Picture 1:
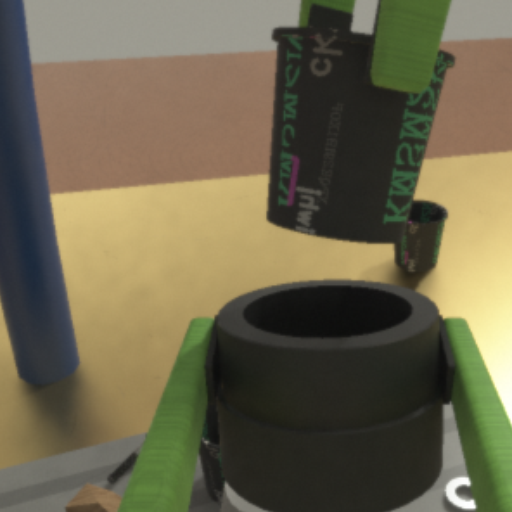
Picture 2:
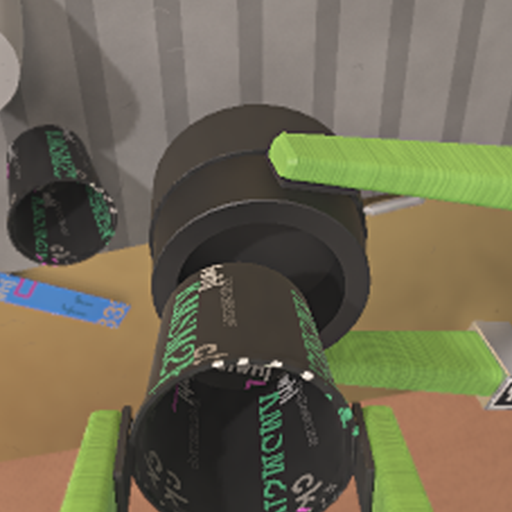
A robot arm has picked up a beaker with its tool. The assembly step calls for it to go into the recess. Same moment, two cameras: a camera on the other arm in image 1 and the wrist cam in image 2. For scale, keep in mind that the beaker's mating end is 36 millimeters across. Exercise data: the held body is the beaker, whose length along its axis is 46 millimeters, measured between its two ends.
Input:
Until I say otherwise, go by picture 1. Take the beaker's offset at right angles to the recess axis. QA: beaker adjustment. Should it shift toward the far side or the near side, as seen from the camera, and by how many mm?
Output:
Near side, 8.0 mm
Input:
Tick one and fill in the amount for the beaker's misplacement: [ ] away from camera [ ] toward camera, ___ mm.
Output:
Away from camera, 8.0 mm
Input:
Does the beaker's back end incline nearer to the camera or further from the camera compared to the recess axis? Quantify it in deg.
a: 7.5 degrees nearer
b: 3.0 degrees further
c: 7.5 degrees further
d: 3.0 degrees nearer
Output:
b
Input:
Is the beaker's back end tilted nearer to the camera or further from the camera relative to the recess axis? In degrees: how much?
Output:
3.0 degrees further
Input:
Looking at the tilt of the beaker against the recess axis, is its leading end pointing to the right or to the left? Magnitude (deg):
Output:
10.4 degrees left
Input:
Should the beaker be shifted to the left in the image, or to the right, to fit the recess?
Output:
It should be shifted to the left.
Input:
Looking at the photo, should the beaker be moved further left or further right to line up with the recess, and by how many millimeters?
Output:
Further left, 2.4 mm
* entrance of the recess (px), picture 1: (327, 308)
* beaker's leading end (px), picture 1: (334, 228)
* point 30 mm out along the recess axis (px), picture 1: (324, 192)
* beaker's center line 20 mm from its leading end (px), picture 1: (346, 151)
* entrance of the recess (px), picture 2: (260, 291)
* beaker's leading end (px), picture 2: (236, 329)
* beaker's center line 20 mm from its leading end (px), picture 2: (239, 377)
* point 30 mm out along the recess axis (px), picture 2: (265, 375)
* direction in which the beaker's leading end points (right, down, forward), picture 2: [-0.03, -0.55, 0.83]
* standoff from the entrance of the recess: 19.3 mm
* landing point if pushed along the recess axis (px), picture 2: (234, 276)
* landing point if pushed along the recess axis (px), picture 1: (336, 299)
